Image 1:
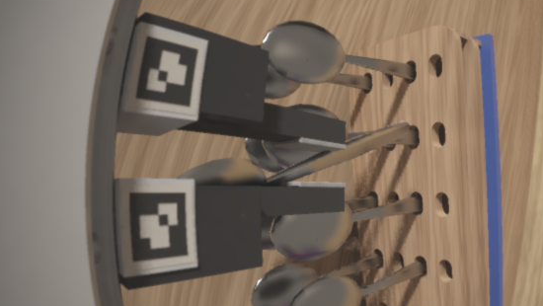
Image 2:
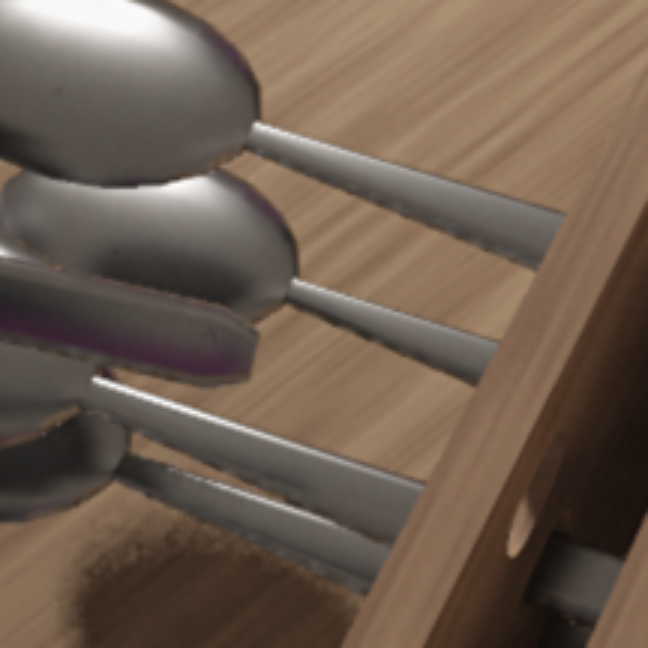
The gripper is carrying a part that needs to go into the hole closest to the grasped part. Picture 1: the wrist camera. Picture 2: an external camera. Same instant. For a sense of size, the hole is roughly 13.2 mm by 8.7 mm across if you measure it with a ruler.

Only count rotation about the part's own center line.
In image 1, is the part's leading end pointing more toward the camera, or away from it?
away

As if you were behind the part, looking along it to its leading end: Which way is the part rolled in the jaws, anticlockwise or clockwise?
clockwise

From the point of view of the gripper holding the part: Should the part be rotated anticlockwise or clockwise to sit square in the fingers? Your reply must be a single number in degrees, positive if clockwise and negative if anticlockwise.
-31
